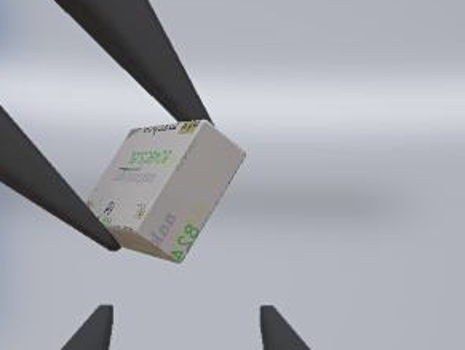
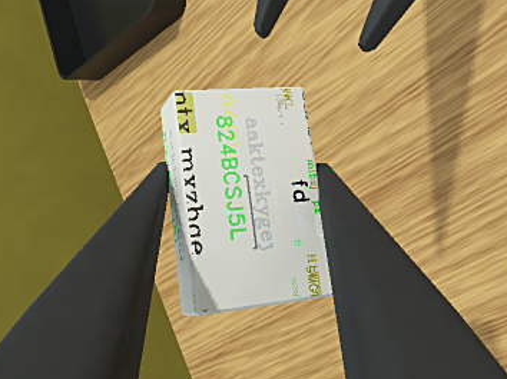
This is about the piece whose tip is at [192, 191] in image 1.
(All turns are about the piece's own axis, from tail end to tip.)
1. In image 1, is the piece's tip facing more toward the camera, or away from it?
Toward
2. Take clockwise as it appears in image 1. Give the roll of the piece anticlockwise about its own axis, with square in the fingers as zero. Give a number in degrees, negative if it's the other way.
18
